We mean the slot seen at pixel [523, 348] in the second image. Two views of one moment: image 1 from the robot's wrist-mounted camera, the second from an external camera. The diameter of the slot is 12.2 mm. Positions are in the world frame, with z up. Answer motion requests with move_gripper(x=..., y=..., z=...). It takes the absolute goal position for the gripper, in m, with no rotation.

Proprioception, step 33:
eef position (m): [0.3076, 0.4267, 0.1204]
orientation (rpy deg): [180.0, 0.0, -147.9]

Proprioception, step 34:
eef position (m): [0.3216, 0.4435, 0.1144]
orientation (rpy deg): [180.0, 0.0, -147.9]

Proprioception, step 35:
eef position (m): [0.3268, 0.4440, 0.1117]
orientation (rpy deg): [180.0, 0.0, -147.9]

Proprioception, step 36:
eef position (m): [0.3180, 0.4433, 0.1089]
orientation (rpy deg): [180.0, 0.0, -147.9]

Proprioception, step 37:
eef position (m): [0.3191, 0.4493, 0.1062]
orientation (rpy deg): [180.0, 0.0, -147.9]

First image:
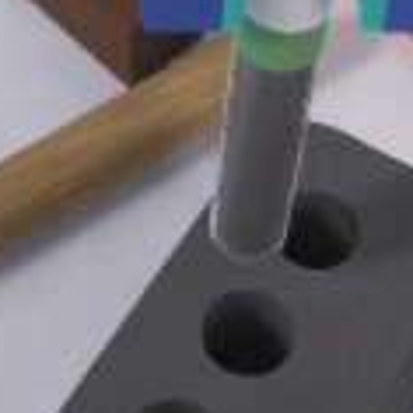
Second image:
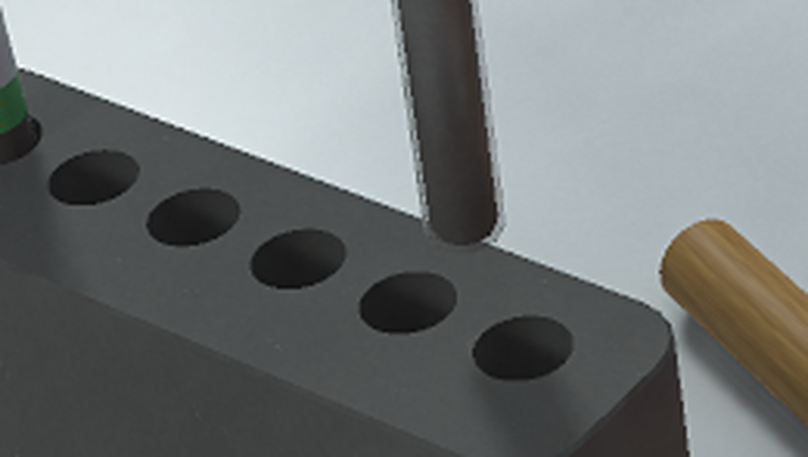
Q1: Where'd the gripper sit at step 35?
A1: [0.3268, 0.4440, 0.1117]
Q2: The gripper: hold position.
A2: move_gripper(x=0.3191, y=0.4493, z=0.1062)
